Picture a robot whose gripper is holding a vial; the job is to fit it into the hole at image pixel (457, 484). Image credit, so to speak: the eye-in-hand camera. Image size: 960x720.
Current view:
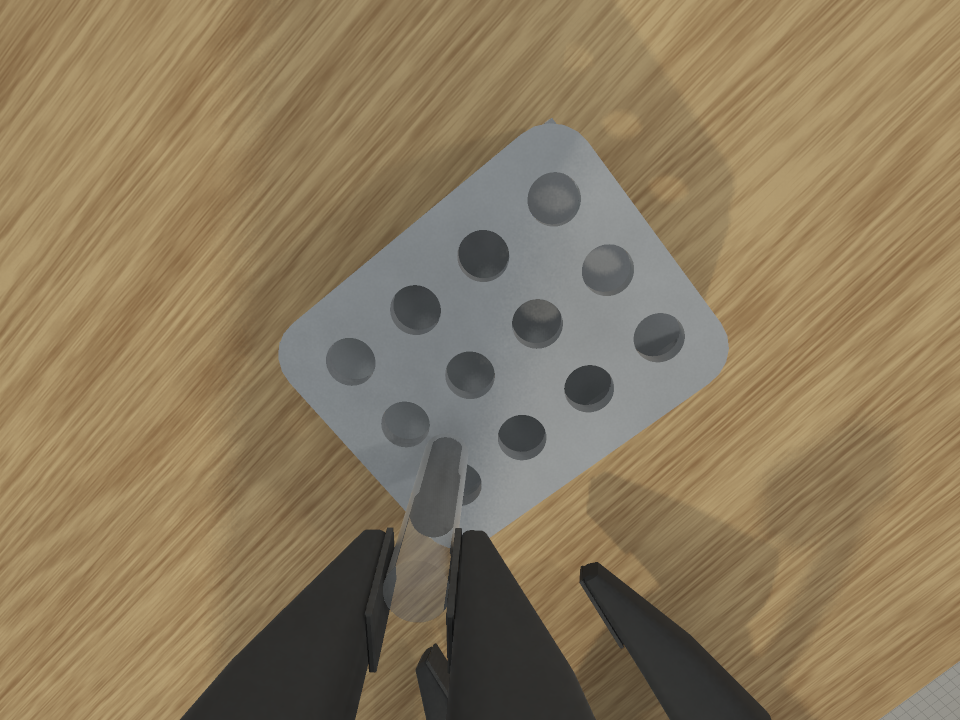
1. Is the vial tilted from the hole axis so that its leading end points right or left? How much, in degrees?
1° right

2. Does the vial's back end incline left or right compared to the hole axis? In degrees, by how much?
1° left

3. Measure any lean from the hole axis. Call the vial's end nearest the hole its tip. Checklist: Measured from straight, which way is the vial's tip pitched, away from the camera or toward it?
The tip is pitched 4° away from the camera.

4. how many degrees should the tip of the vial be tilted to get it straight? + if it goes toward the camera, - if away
+4°

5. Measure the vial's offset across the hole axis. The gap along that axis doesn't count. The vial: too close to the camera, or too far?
Too close

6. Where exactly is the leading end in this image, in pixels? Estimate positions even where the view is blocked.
(446, 453)

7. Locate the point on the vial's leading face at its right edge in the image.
(466, 456)

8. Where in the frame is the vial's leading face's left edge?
(426, 450)

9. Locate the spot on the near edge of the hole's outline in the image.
(461, 462)

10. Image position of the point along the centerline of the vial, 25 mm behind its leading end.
(440, 483)

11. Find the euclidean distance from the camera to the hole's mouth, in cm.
24.6 cm

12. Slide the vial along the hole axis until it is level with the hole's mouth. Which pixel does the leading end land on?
(447, 444)
